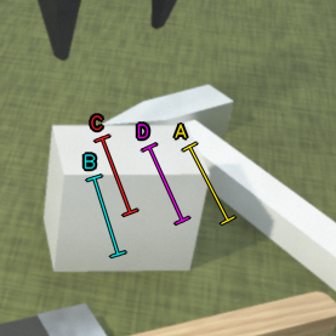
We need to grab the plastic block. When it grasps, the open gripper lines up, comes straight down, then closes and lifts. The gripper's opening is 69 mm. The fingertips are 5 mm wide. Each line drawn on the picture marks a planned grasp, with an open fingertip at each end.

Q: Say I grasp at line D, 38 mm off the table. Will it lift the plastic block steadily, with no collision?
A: Yes.
